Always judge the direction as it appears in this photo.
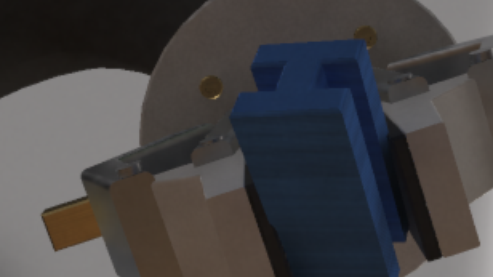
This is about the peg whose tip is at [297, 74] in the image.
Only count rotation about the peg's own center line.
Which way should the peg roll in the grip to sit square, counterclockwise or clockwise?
counterclockwise
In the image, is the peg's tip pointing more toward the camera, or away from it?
toward
